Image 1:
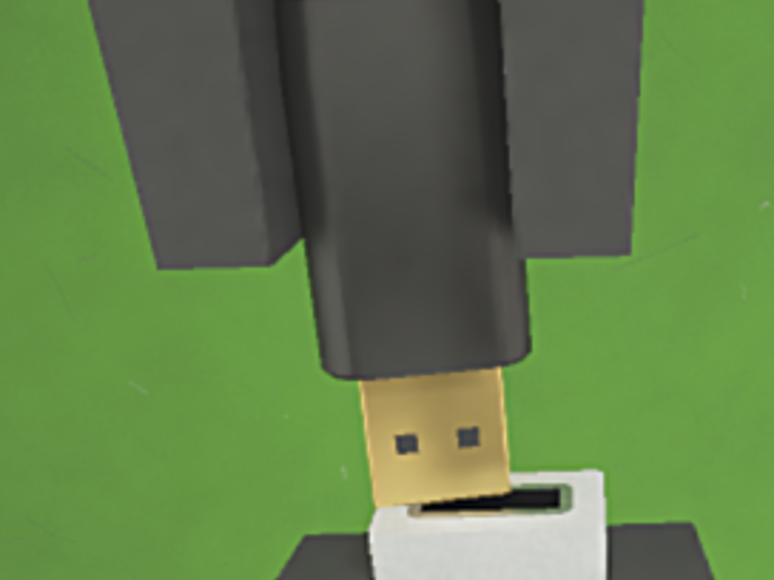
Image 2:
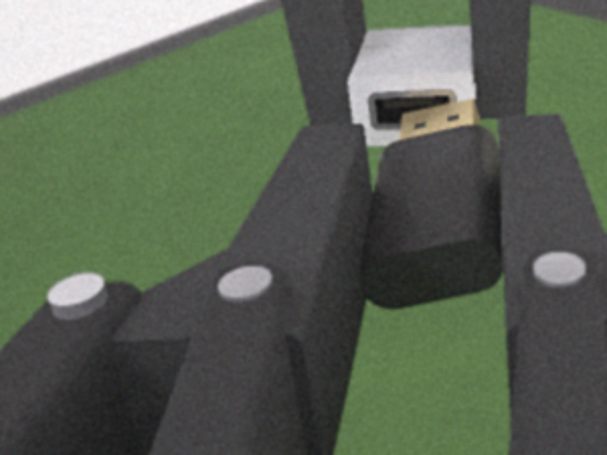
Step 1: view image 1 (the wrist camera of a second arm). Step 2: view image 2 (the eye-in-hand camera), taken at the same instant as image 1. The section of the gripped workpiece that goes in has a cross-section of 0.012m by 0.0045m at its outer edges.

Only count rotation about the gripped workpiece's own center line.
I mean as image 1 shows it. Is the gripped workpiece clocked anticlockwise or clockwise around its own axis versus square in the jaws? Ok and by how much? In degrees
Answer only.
11 degrees anticlockwise
